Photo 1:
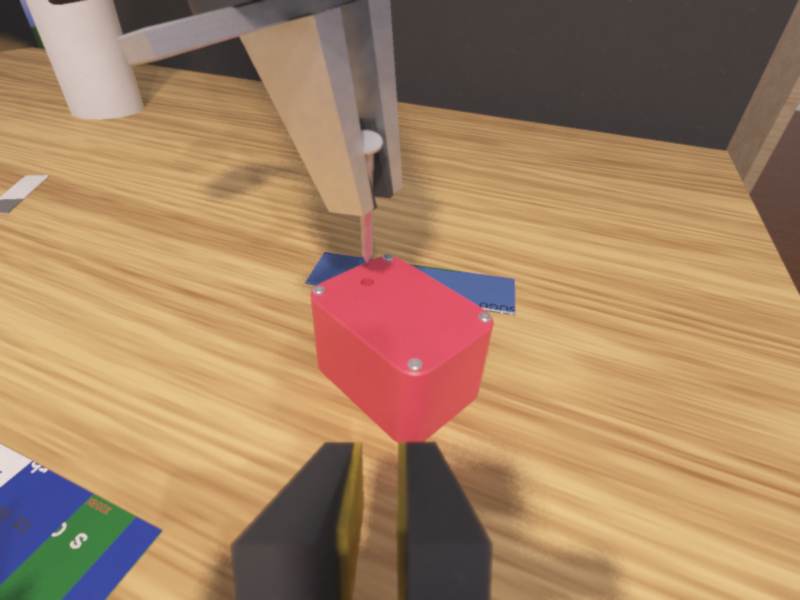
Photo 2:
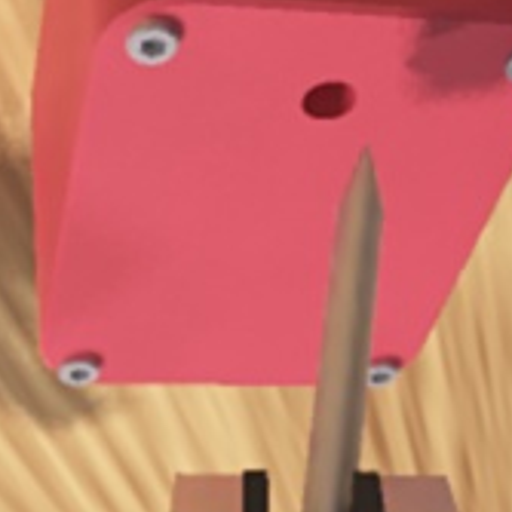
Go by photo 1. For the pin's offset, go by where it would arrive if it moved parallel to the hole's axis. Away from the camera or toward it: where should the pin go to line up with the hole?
Toward it
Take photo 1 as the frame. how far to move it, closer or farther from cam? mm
closer, 3.0 mm
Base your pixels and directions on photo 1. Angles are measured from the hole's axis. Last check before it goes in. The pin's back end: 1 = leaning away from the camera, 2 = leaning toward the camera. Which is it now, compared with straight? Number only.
2
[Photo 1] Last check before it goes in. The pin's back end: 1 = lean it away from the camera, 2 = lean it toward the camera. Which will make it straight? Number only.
1
